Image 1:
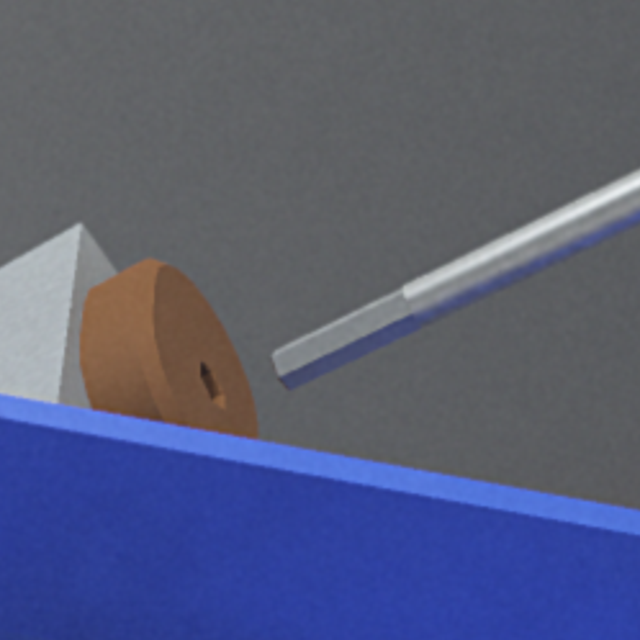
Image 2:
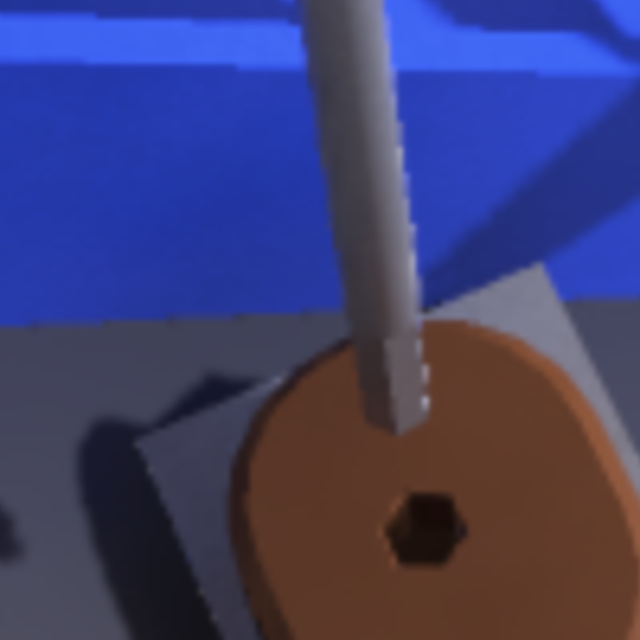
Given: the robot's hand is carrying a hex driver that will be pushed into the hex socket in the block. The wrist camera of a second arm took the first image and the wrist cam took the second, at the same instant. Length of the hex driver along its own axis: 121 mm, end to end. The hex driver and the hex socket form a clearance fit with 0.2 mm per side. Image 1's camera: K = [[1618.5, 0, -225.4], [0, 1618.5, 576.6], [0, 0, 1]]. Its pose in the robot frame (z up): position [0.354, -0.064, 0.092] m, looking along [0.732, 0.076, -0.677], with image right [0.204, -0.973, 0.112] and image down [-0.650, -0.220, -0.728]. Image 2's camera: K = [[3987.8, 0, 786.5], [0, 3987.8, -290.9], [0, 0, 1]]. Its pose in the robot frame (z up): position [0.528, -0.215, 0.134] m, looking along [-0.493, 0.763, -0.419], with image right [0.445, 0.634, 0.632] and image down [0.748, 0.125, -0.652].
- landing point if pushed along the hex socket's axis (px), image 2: [405, 457]
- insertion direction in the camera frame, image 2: [-0.01, 0.55, 0.83]
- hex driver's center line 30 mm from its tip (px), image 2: [349, 73]
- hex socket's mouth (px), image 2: [423, 529]
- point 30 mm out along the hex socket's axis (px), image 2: [372, 233]
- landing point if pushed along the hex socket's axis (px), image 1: [207, 406]
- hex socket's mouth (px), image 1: [212, 385]
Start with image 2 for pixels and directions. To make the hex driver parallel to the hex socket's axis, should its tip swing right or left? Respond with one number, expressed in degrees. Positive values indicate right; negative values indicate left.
0.8
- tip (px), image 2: [396, 404]
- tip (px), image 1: [280, 371]
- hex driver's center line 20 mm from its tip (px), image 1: [562, 235]
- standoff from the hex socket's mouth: 5.8 mm
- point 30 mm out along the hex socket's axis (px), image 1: [625, 188]
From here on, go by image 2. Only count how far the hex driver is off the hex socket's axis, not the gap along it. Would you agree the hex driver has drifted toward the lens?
No
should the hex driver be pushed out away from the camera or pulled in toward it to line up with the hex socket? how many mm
pulled in toward the camera, 3.6 mm
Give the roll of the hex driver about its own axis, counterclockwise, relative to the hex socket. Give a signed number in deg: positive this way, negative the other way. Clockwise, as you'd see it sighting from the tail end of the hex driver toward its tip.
-20.1
